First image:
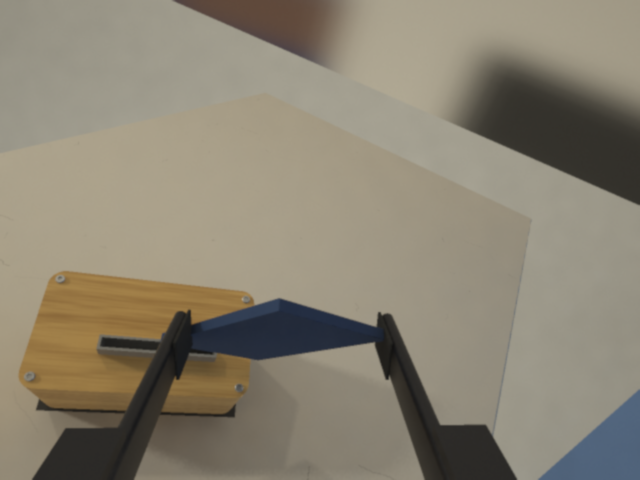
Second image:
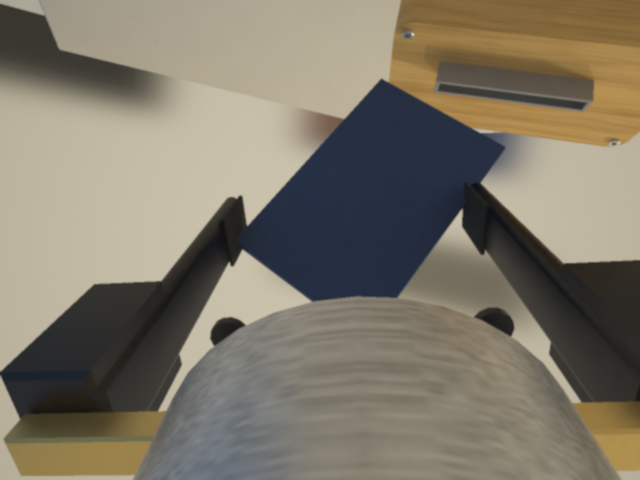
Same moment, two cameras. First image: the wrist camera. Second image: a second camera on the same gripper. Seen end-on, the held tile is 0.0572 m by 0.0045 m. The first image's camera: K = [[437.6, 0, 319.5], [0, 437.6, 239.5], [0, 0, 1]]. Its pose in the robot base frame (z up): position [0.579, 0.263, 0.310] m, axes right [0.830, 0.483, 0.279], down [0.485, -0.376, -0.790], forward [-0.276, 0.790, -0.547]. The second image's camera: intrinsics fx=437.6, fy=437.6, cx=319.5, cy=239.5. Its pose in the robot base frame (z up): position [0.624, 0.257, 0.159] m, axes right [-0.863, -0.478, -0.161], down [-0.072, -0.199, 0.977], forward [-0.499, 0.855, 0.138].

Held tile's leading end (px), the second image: (439, 114)
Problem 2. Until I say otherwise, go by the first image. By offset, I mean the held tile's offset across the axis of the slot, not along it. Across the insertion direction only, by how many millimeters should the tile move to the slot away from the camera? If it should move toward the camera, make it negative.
+1 mm
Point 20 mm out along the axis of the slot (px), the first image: (160, 335)
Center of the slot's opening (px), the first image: (159, 346)
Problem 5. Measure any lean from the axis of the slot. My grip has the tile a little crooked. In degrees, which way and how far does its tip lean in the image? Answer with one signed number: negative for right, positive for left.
25°
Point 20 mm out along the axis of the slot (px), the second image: (505, 139)
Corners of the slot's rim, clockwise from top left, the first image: (102, 337), (215, 346), (214, 355), (99, 346)
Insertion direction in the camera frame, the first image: [-0.31, 0.48, 0.82]
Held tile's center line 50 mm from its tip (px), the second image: (367, 203)
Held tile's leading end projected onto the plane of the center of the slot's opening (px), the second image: (444, 83)
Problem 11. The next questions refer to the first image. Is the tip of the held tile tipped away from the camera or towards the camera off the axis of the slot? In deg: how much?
Away, 5°
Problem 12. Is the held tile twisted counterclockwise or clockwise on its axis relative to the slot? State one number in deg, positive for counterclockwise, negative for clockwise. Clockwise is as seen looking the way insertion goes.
0
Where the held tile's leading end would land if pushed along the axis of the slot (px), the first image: (210, 355)
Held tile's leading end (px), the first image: (213, 347)
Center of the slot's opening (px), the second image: (510, 96)
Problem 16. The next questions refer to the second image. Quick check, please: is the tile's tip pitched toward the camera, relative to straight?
No
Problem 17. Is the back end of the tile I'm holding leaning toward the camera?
Yes.
